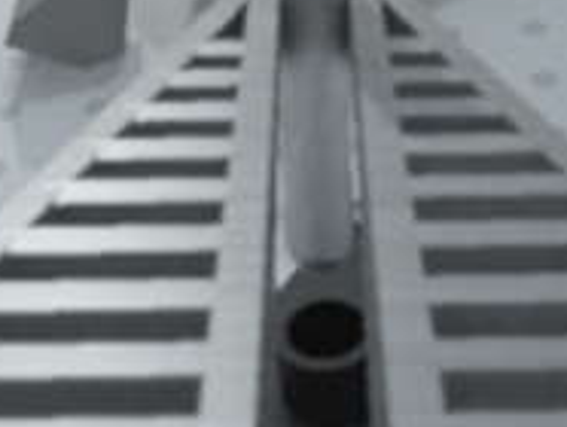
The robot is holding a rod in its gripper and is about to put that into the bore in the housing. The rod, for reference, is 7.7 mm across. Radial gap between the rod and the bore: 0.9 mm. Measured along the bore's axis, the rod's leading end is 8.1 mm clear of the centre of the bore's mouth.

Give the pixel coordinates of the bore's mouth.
[326, 328]
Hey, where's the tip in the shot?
[319, 267]
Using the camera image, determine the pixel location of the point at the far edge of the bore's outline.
[322, 299]
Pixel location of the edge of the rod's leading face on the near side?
[320, 275]
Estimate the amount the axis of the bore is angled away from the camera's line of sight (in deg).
46
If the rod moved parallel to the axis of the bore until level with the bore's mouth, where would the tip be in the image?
[325, 321]
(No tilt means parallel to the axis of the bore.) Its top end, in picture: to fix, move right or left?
left
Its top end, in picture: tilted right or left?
right
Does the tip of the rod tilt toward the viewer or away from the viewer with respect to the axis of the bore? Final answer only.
Toward
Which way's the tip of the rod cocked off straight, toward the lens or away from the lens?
Toward
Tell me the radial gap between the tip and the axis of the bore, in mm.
1.1
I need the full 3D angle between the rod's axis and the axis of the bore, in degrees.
11
